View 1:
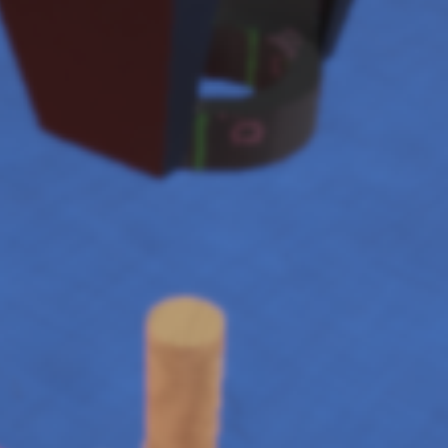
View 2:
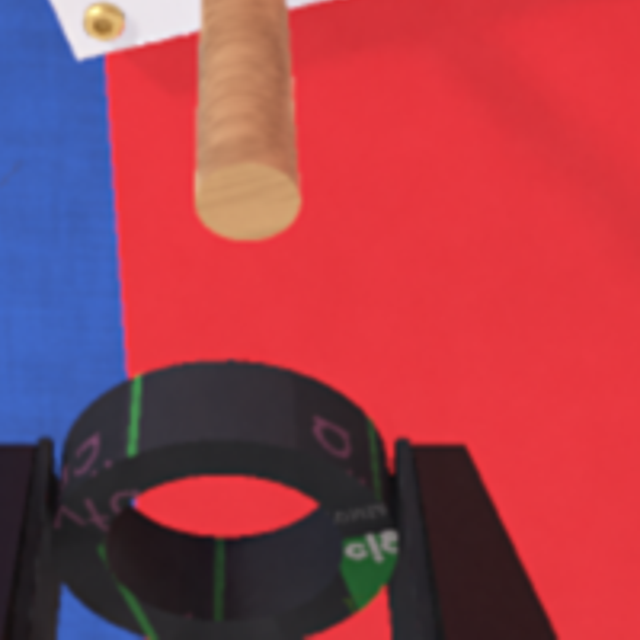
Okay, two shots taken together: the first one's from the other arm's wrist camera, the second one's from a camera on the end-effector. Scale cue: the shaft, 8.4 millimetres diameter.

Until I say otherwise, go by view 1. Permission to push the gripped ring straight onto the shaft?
Yes. It's lined up and straight, so guide it straight on.

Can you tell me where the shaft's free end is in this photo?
(186, 321)

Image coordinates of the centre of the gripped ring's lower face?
(205, 116)

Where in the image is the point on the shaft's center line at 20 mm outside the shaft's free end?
(193, 160)

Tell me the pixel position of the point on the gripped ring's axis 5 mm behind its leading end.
(208, 67)

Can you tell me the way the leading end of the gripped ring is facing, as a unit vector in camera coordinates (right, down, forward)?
[-0.07, 0.74, 0.67]

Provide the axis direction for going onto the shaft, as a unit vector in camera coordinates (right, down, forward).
[-0.07, 0.73, 0.68]

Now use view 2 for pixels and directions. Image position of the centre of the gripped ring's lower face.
(224, 466)

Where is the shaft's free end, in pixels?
(247, 202)

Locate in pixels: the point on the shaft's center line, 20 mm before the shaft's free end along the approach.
(252, 415)

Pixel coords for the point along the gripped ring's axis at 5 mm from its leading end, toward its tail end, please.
(223, 537)

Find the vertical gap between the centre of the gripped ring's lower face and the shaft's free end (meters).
0.0239

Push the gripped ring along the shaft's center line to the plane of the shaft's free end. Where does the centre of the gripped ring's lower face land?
(224, 203)

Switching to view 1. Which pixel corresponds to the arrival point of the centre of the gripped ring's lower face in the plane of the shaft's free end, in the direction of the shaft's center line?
(195, 312)
